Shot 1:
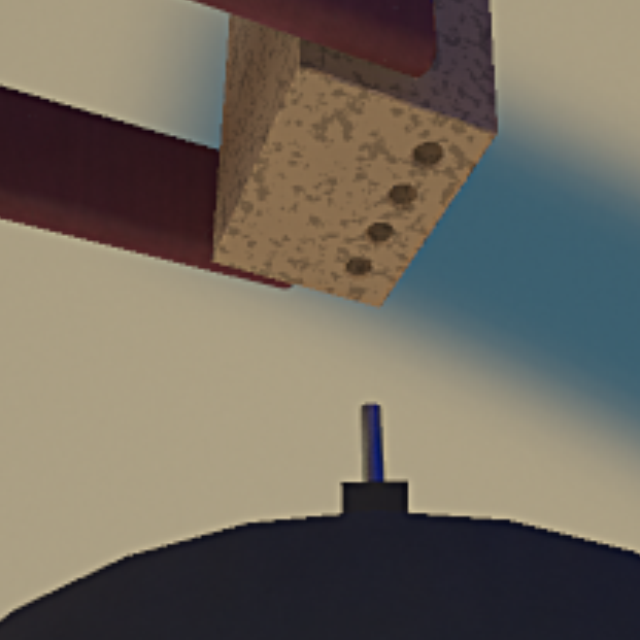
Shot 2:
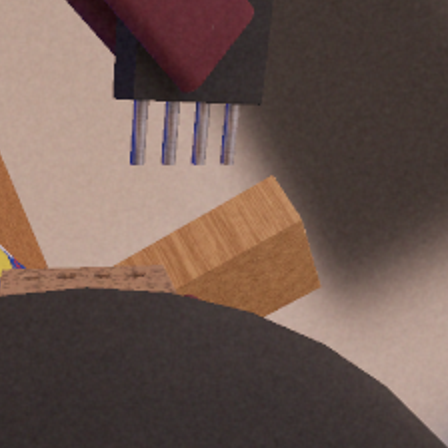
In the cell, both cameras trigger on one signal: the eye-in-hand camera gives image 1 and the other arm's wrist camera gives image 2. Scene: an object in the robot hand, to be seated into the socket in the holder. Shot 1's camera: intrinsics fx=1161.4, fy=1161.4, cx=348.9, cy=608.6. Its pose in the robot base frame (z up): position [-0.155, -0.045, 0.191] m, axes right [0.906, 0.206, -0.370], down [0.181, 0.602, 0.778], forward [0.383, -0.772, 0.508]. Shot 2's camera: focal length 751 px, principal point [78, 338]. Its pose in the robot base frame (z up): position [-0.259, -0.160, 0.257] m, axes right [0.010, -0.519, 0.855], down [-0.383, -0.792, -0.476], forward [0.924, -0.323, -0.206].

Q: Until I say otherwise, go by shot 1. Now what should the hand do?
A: Tilt the object's back end 2 degrees to the left and 5 degrees toward the viewer, pivoting on its leading end. Twist it 24 degrees clockwise, as seen from its back end. Move the object 3.2 mm to the right and 24.0 mm toward the viewer. Then push it straight in.
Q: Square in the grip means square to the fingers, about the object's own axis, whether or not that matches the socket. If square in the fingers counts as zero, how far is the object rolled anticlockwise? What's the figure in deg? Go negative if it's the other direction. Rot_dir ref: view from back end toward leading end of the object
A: 0
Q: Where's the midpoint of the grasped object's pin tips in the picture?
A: [371, 447]
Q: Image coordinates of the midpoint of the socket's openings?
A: [391, 216]
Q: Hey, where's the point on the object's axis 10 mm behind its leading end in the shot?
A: [373, 507]
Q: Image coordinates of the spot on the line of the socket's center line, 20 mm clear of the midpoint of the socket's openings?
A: [392, 330]
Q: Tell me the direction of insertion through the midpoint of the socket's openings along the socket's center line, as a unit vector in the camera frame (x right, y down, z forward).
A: [0.01, -0.91, 0.41]
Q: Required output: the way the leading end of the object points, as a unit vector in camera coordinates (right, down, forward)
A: [-0.03, -0.94, 0.33]
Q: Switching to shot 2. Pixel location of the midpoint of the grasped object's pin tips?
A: [183, 164]
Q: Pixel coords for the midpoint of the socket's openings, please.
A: [82, 275]
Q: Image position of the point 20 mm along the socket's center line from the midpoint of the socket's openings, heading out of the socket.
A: [81, 187]
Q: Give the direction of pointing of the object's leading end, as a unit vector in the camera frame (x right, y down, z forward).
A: [-0.04, 0.95, 0.32]
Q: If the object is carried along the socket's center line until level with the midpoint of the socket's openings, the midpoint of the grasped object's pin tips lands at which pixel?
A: [179, 263]
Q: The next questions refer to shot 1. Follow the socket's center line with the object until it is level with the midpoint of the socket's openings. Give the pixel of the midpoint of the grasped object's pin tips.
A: [371, 323]
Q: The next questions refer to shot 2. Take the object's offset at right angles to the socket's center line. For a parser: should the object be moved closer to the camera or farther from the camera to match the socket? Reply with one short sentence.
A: It should be moved closer to the camera.
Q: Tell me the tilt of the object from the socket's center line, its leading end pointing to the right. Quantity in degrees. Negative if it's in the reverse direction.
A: -3
